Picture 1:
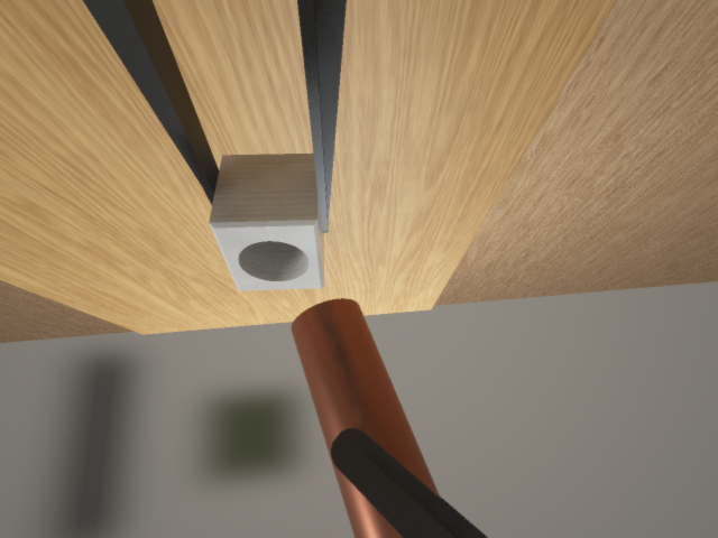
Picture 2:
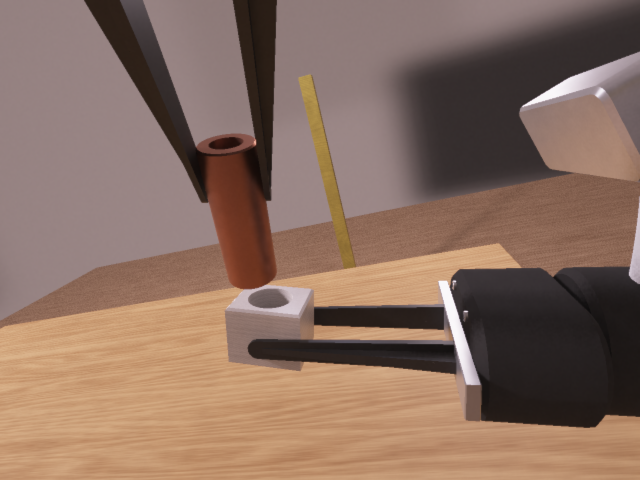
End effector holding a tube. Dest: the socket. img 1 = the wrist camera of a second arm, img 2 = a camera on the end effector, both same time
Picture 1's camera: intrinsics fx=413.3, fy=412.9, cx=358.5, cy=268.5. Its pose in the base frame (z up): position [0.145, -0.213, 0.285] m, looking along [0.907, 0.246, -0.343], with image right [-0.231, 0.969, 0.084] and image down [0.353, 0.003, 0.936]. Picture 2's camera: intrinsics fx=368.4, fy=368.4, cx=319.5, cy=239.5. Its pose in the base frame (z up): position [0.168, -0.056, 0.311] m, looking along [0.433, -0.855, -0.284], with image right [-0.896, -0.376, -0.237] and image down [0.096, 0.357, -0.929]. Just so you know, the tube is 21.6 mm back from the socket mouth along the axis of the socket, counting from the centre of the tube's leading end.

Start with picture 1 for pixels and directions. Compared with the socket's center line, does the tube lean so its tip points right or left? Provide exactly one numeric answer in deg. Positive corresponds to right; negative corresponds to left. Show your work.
Tip at (326, 319)
30 mm back along its center line: (358, 407)
If it were straight, that would be at (326, 413)
The difference has a component of 31.1 px right
At about 3.47 px/mm, that's 31.1 / 3.47 = 9.0 mm
Its back end leans asin(9.0 / 30) = 17° that way, so its tip points left
=> -17
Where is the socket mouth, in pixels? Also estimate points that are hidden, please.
(274, 262)
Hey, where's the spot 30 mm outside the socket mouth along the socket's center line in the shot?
(268, 342)
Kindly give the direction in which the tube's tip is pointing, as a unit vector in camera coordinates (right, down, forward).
[-0.35, -0.78, 0.52]
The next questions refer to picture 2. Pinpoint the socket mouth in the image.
(270, 297)
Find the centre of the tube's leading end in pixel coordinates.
(252, 273)
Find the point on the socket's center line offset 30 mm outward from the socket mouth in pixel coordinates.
(268, 245)
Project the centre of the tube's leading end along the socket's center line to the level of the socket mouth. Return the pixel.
(254, 313)
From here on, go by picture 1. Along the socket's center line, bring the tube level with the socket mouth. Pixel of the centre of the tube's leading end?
(325, 264)
